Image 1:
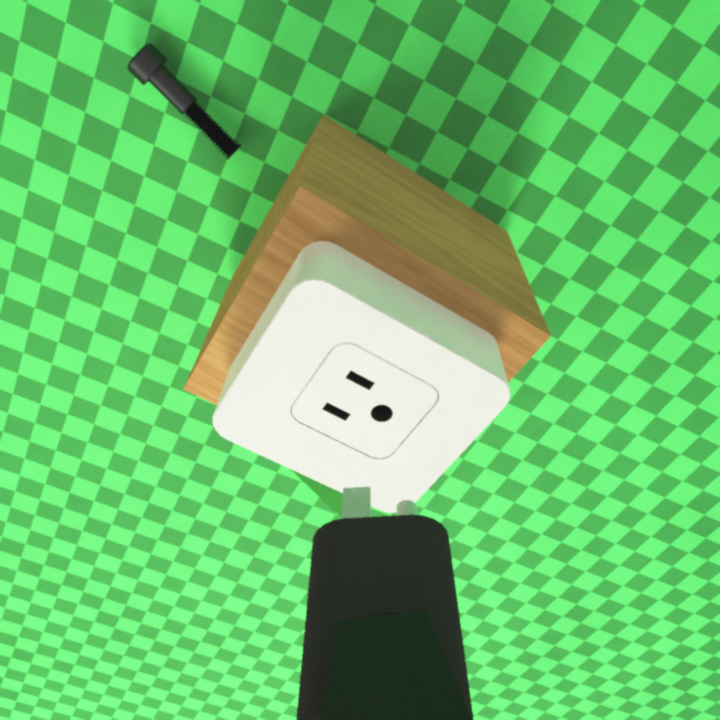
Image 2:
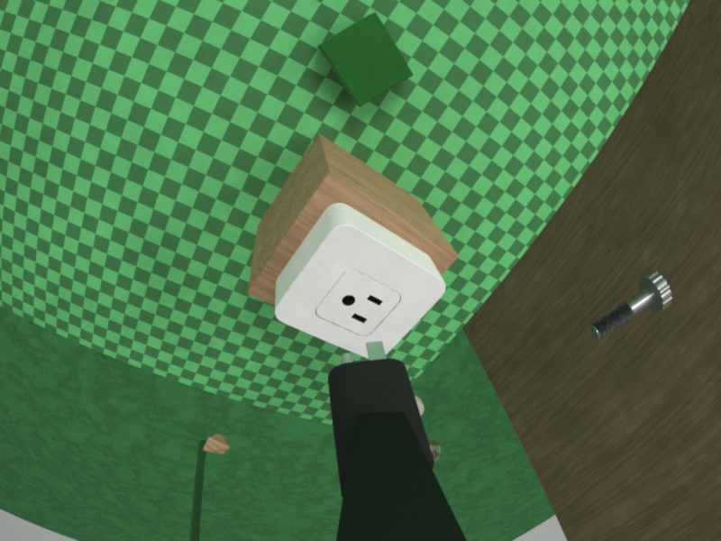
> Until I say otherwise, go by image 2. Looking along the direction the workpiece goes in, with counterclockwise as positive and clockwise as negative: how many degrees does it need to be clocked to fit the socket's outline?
-37°

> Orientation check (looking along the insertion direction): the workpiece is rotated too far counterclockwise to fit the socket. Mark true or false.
True

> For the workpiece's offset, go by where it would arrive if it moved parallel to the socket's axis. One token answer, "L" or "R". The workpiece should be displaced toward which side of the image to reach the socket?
R

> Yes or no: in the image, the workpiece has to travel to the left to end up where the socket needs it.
No

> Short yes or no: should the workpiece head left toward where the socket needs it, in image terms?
No

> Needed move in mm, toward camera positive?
-4 mm
